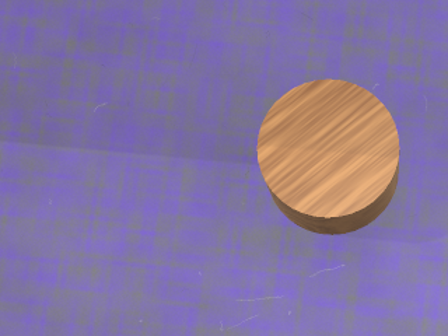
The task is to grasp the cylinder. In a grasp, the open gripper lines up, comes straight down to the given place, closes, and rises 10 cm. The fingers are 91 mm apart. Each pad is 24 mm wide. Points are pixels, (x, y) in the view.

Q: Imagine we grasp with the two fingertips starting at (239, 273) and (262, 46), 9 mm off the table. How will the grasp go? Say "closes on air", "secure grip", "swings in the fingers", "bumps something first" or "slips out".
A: slips out
